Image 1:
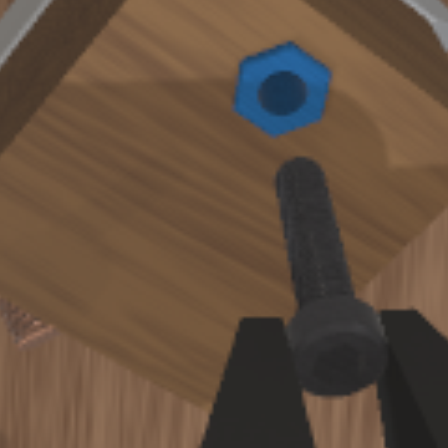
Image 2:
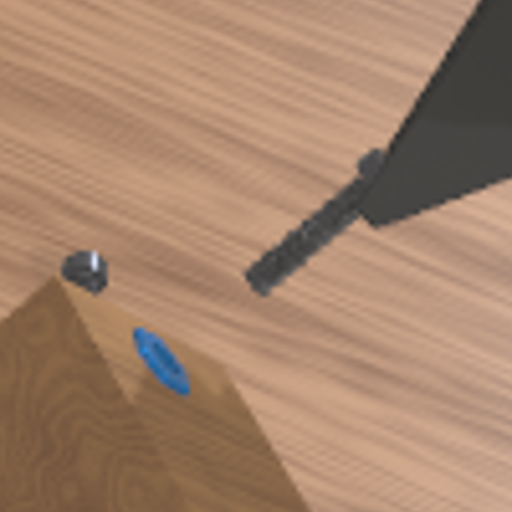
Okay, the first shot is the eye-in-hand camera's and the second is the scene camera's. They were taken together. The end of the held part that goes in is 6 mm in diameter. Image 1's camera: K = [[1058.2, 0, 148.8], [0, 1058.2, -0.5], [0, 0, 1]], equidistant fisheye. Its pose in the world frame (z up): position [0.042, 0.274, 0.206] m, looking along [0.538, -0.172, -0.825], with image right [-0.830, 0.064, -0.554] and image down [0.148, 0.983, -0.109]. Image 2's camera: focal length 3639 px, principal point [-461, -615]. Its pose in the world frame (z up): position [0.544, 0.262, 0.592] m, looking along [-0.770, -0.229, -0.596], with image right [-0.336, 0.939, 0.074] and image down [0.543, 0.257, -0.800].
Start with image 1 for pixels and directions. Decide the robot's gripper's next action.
It's lined up and straight, so push it straight in.
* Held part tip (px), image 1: [299, 177]
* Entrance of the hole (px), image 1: [282, 93]
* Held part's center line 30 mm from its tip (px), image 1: [335, 347]
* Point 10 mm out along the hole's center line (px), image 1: [291, 130]
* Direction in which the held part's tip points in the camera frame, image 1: [0.01, -0.38, 0.92]
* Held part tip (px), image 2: [253, 284]
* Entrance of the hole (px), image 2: [165, 357]
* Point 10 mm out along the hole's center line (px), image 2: [207, 322]
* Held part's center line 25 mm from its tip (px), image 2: [360, 194]
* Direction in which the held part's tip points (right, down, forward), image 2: [-0.70, 0.68, 0.22]
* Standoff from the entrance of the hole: 21.0 mm
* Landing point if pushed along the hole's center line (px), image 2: [165, 358]
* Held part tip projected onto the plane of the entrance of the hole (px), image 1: [280, 94]
